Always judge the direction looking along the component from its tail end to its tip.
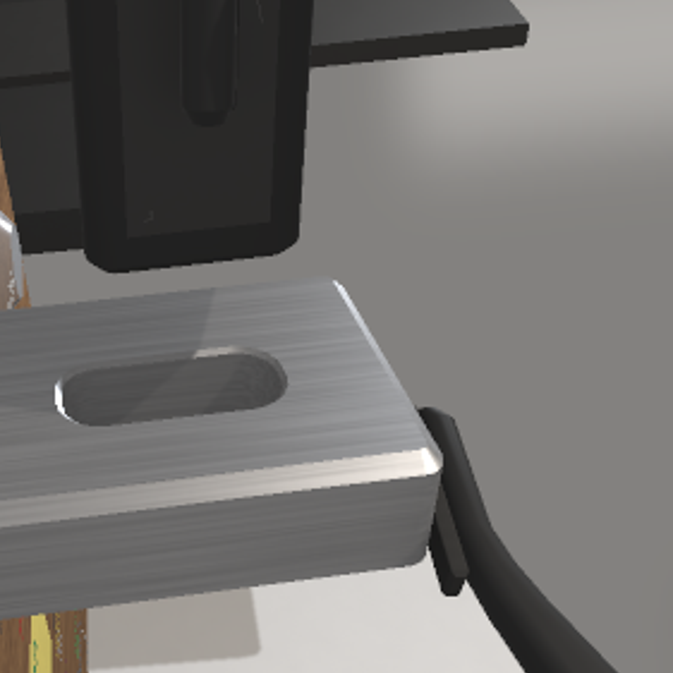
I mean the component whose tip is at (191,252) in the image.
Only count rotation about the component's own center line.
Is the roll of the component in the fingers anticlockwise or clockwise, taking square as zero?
anticlockwise

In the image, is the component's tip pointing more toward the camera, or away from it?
away

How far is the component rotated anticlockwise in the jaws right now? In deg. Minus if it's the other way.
17
